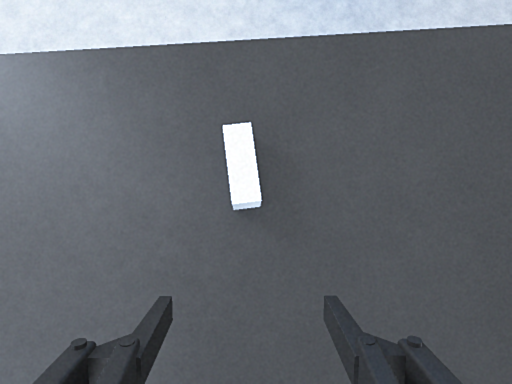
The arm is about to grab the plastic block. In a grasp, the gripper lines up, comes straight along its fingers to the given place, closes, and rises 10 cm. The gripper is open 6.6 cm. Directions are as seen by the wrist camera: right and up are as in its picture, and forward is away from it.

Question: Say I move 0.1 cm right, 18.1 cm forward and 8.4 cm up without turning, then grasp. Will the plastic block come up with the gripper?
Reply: Yes
